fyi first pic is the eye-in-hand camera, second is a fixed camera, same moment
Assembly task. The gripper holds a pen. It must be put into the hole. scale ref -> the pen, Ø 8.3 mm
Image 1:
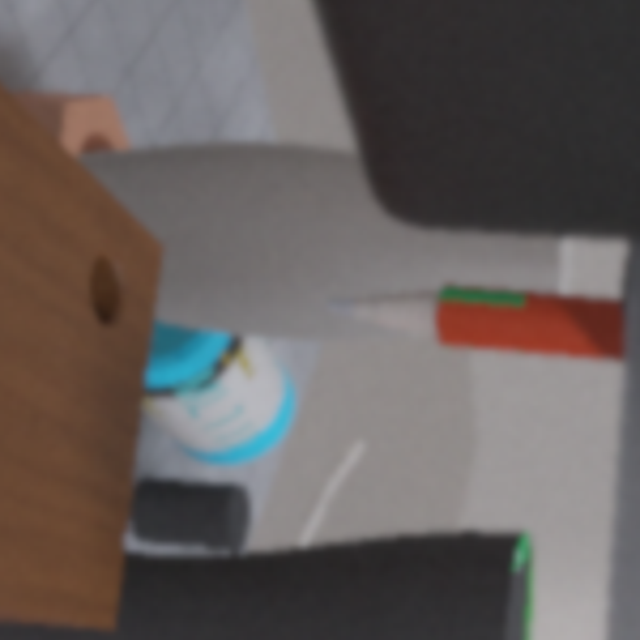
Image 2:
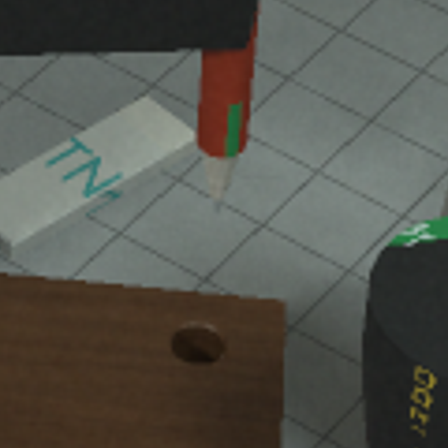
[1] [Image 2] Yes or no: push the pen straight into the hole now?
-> No. Tilt the pen's back end 3° to the right, pivoting on its leading end. Then guide it straight in.
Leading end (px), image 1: (326, 305)
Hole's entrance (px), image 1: (108, 290)
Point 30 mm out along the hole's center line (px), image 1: (321, 305)
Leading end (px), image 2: (216, 213)
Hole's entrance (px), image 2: (197, 343)
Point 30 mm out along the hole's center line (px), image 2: (215, 216)
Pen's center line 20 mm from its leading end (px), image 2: (223, 124)
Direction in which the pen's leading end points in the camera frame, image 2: [-0.02, 0.66, 0.75]
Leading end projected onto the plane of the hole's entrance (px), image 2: (197, 343)
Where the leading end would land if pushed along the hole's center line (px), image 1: (108, 289)
